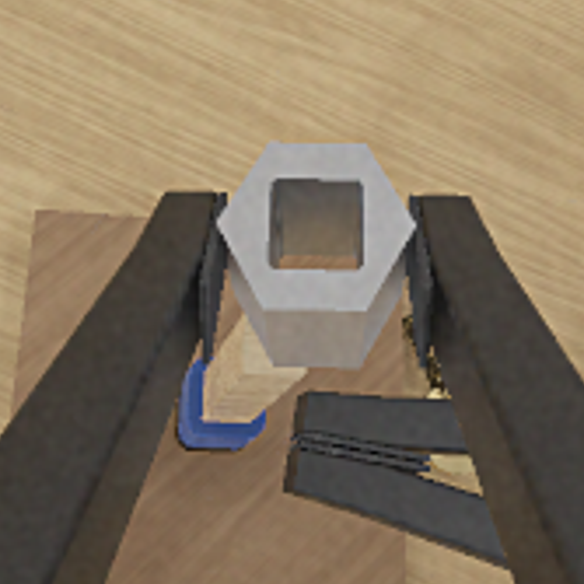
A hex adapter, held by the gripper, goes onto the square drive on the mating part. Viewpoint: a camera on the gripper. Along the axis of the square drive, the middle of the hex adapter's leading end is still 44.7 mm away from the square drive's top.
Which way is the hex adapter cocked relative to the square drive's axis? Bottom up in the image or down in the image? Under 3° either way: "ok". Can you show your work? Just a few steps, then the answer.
Bottom at (317, 294)
30 mm back along its center line: (316, 239)
If it were straight, that would be at (356, 249)
The difference has a component of 8.8 px up in the image
At about 6.81 px/mm, that's 8.8 / 6.81 = 1.3 mm
Its back end leans asin(1.3 / 30) = 2° that way, so its bottom points down in the image
Final answer: ok
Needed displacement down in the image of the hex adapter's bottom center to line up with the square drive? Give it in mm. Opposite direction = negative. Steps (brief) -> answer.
Bottom at (317, 294), square drive at (275, 342)
Gap along the axis ≈ 44.7 mm
Pushed straight on, it lands at (275, 342)
Its miss has a component of 0.9 px down in the image
Scale that way ≈ 5.1 px/mm
Offset = 0.9 / 5.1 = 0.2 mm
Final answer: -0.2
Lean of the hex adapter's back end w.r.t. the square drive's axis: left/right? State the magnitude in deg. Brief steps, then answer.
Bottom at (317, 294)
30 mm back along its center line: (316, 239)
If it were straight, that would be at (356, 249)
The difference has a component of 39.3 px left
At about 6.79 px/mm, that's 39.3 / 6.79 = 5.8 mm
Its back end leans asin(5.8 / 30) = 11° that way, so its bottom points right
Final answer: left, 11°
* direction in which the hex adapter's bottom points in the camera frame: [0.00, 0.46, 0.89]
